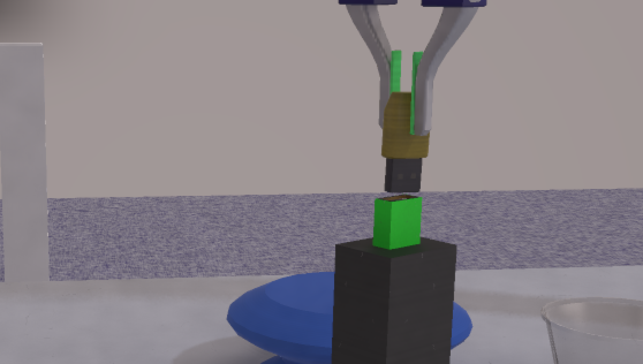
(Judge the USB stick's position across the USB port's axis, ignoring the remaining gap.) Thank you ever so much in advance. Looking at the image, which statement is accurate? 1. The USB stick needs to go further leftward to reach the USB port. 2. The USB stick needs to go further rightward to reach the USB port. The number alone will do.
1
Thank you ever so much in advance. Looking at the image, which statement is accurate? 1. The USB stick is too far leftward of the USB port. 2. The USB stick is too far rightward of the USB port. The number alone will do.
2
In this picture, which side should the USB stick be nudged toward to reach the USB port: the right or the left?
It should be nudged toward the left.
